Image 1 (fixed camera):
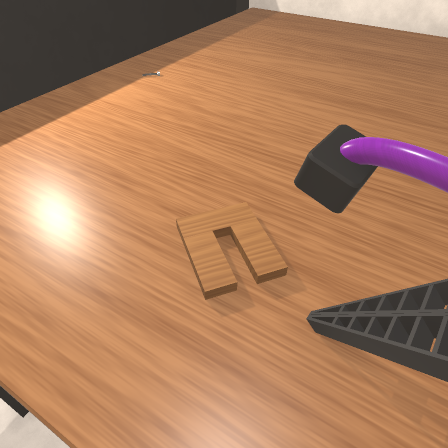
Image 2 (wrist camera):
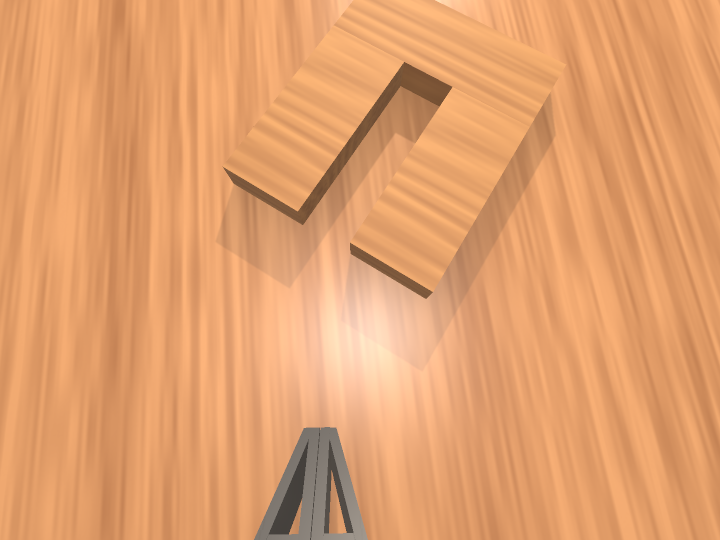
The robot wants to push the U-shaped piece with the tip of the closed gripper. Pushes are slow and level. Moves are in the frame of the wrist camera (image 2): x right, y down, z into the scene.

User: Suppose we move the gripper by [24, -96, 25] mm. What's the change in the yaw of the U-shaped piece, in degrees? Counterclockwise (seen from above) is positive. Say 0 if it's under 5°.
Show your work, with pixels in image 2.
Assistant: The push goes from [321, 443] to [400, 128].
In image 2, it goes mostly up.
The center of mass is at [403, 118].
The push's line passes through the center of mass.
Pushing up, through the center of mass, slides it with almost no turn.
Answer: 0

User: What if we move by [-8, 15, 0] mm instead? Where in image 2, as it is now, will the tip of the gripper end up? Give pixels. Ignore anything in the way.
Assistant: [290, 496]

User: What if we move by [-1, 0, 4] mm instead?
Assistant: [317, 437]

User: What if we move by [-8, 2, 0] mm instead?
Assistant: [291, 450]
